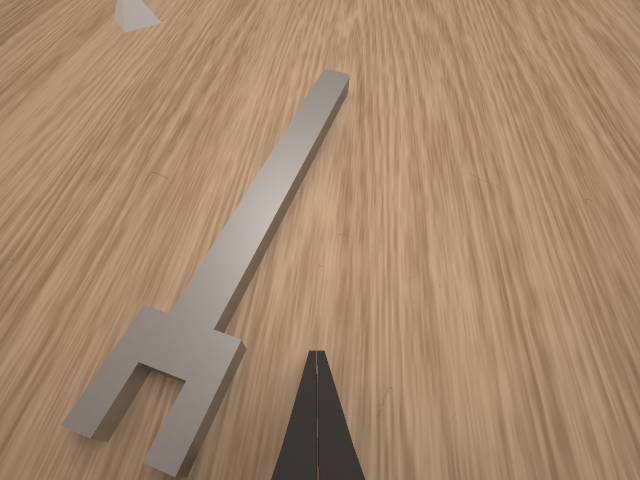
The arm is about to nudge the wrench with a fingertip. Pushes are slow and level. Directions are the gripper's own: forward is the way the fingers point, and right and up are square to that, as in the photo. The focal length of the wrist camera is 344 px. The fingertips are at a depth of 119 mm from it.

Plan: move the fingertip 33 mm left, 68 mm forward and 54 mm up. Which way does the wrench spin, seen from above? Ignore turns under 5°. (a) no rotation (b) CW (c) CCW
a

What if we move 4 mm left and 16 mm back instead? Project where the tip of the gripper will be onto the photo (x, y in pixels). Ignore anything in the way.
(302, 397)

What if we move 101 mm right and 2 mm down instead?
(605, 364)
